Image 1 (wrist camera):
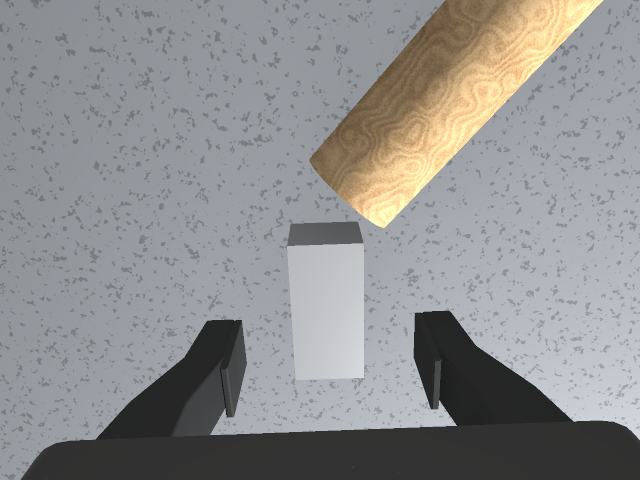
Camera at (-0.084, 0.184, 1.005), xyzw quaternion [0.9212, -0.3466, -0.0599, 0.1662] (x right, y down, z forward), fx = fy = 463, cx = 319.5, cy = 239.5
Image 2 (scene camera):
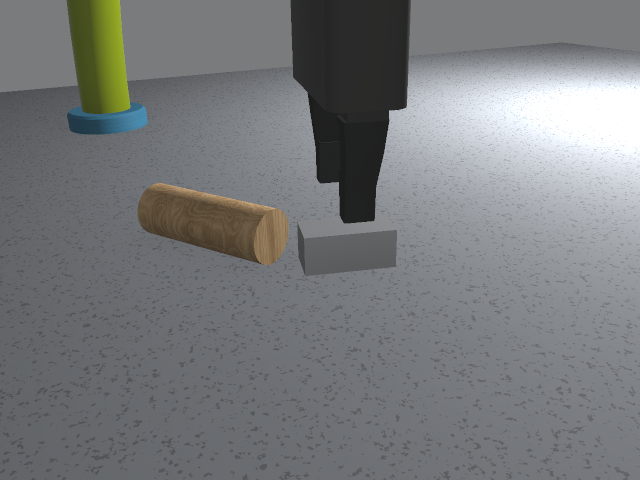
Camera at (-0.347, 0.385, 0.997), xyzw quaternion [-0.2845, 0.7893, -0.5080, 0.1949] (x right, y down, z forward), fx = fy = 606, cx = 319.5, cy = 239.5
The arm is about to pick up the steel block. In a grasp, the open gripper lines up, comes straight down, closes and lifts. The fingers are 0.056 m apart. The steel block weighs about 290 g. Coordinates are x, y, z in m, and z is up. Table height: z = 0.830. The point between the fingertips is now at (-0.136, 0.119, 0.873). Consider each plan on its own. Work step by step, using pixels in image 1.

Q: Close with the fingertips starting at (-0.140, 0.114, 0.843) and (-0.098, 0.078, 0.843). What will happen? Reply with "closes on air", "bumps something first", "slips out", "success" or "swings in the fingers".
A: Open fingertips: (326, 310) and (467, 308)
Their height above the table: 0.013 m
Way in: a finger hits the steel block at (325, 305).
Answer: bumps something first

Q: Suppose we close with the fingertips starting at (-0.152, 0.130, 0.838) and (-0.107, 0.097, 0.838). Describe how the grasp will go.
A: Open fingertips: (279, 294) and (418, 283)
Their height above the table: 0.008 m
Way in: clear.
The fingers overlap it by 0.017 m from their tips.
Width at the pads: 0.026 m
Once gripped, the pads press on it head-on.
Weight: about 290 g
Center of mass: (327, 300), 0.002 m horizontally from the middle of where it's gripped
The pads can hold that.
Answer: It's held firmly, and lifts cleanly.

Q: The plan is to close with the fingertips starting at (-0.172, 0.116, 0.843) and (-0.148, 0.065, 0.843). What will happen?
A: Open fingertips: (265, 353) and (388, 396)
Their height above the table: 0.013 m
Way in: clear.
The fingers overlap it by 0.012 m from their tips.
They meet a corner or a slope.
That's too steep for friction to hold.
Answer: It slips out as the fingers close.

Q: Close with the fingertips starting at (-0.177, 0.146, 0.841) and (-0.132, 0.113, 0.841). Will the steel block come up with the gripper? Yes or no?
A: Open fingertips: (204, 307) and (344, 296)
Their height above the table: 0.011 m
Way in: a finger hits the steel block at (349, 332).
Answer: No

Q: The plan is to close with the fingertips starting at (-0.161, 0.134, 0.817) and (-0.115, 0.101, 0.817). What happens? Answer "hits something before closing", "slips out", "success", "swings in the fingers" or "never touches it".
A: Open fingertips: (262, 278) and (387, 268)
Their height above the table: -0.013 m
Way in: a finger hits the table at (392, 262).
Answer: hits something before closing
